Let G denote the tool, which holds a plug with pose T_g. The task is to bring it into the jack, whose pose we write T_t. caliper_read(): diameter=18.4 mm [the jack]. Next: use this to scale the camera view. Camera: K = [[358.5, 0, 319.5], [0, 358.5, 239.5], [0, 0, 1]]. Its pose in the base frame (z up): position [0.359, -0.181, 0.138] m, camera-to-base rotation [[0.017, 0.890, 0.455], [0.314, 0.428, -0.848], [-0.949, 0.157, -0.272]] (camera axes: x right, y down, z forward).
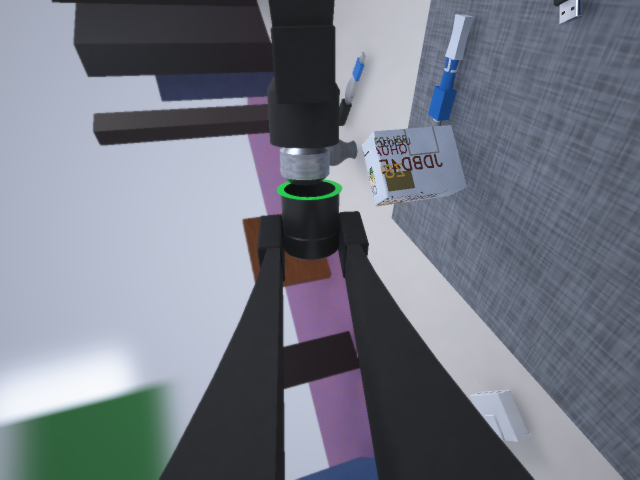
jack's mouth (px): (309, 188)
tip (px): (305, 180)
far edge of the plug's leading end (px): (305, 176)
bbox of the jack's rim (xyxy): [284, 180, 335, 197]
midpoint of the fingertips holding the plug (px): (303, 95)
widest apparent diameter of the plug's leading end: 33 px
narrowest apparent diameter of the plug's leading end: 9 px
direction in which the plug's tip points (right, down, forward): [0.00, 0.90, 0.43]
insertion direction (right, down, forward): [0.02, 0.89, 0.46]
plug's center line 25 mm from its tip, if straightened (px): (302, 109)
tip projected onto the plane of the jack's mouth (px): (305, 183)
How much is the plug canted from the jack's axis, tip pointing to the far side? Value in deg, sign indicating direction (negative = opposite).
-2
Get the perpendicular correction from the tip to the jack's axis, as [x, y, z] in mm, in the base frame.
[0.0, 6.2, 0.2]
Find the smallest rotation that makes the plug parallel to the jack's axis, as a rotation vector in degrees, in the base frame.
[0, 1, -1]
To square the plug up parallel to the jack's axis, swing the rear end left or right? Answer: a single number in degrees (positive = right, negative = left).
-1
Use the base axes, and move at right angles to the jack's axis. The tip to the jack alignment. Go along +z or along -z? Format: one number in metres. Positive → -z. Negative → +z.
-0.0002
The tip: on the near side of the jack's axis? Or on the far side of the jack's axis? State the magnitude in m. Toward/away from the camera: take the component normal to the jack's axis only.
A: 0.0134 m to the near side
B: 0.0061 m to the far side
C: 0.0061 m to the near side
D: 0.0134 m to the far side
B
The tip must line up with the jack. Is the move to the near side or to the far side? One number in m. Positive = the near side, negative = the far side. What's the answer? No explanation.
0.0061
